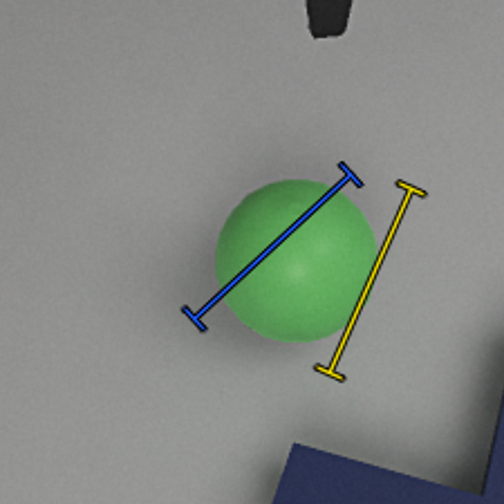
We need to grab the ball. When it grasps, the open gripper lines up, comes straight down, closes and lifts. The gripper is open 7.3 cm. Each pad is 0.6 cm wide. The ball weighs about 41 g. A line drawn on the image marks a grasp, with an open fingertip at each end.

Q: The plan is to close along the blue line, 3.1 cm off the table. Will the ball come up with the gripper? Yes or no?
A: Yes
